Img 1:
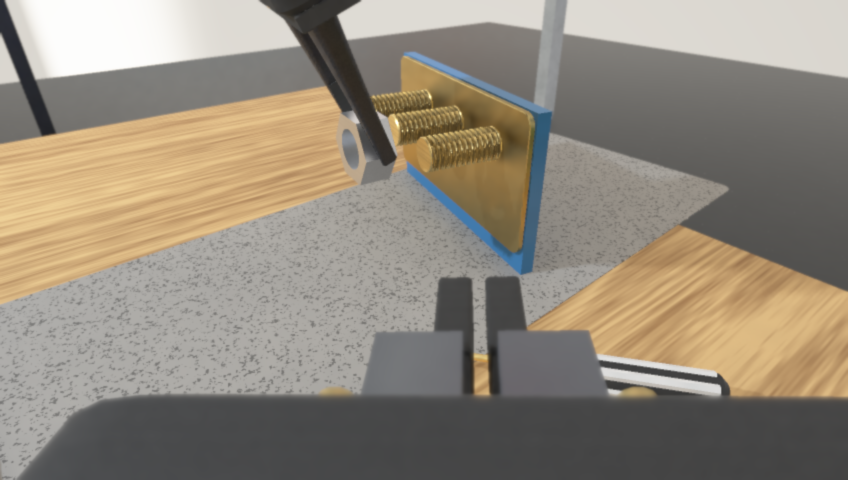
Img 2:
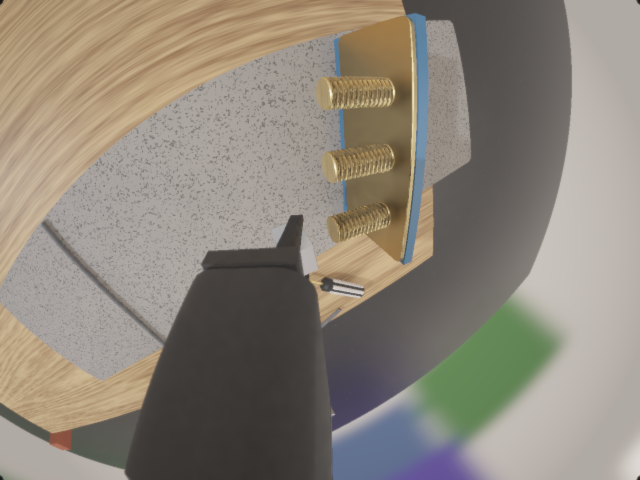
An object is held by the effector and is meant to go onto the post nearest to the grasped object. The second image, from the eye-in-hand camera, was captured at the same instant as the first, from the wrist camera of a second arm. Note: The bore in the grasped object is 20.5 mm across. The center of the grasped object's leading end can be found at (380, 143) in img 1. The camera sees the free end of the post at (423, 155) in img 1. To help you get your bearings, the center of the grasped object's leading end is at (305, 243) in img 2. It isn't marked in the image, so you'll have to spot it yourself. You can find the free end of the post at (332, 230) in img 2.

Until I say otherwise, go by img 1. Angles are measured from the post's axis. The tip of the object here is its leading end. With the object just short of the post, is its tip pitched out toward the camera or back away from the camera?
Back away from the camera
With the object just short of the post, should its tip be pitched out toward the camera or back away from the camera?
Out toward the camera
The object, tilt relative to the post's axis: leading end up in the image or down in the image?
up
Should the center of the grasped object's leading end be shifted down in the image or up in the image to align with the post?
down
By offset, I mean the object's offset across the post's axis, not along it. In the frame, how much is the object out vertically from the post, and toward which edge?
9.7 mm, toward the top edge
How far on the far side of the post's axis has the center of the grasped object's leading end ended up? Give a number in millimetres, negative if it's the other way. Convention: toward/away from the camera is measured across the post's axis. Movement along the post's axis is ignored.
-0.8
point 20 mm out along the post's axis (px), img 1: (388, 161)
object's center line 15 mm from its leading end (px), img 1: (353, 148)
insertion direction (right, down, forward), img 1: [0.91, -0.22, 0.36]
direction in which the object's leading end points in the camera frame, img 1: [0.86, -0.27, 0.44]
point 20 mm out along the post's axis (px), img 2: (304, 238)
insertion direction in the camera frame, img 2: [0.91, -0.29, 0.30]
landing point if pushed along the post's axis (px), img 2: (338, 232)
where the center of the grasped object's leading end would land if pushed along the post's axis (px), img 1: (421, 136)
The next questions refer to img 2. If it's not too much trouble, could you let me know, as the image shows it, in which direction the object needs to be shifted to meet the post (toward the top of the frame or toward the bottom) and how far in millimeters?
Toward the top of the frame, 3.0 mm
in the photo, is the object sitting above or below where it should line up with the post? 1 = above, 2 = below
2
